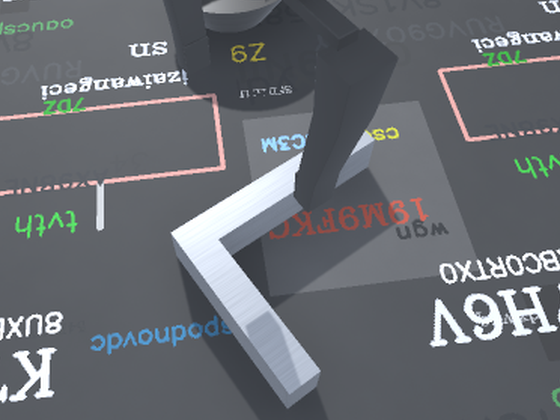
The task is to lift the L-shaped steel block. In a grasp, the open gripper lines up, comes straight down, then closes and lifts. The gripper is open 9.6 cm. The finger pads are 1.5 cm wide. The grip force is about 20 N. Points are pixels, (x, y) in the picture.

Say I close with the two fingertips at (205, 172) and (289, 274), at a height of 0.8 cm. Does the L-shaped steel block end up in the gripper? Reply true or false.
true
